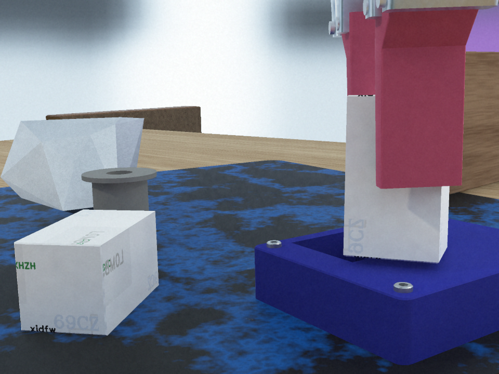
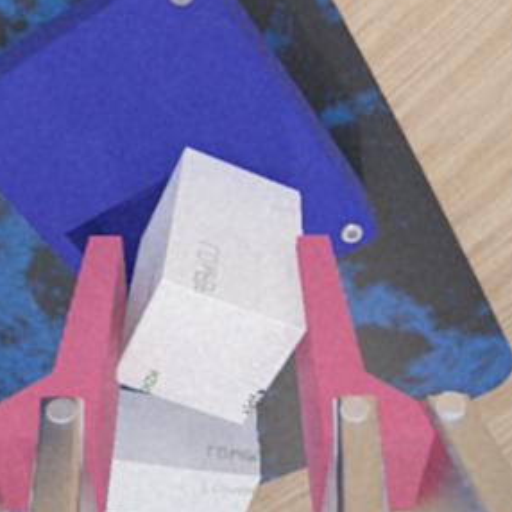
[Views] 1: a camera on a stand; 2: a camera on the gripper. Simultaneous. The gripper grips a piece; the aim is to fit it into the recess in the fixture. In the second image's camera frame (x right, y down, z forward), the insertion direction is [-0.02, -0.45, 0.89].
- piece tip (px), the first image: [397, 252]
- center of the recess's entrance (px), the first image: [354, 244]
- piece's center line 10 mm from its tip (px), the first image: [398, 219]
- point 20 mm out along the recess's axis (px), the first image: [354, 184]
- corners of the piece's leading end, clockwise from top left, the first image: [343, 256], [362, 242], [447, 248], [438, 263]
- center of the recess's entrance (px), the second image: [151, 248]
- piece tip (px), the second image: [218, 216]
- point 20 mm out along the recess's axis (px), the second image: [148, 305]
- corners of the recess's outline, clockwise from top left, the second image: [63, 234], [167, 175], [238, 262], [137, 313]
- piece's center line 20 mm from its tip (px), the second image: [213, 269]
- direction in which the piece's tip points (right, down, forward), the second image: [0.06, -0.41, 0.91]
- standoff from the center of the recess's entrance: 1.4 mm
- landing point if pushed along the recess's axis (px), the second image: [218, 212]
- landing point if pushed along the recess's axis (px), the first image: [397, 256]

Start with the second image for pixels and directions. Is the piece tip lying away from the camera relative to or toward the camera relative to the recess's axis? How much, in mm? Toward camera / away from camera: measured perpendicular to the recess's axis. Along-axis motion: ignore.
10.5 mm toward

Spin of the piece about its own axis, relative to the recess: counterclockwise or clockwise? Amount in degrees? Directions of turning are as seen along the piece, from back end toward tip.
34° counterclockwise

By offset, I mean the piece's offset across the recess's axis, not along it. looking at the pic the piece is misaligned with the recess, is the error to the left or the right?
to the right

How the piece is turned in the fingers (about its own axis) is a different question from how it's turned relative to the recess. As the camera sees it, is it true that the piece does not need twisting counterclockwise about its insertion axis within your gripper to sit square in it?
No

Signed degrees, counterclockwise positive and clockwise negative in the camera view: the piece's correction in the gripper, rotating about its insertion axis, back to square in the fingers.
23°

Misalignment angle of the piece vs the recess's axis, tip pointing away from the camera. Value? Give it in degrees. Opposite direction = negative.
2

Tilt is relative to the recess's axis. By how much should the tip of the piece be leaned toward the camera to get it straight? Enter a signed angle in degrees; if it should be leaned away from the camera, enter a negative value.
2°
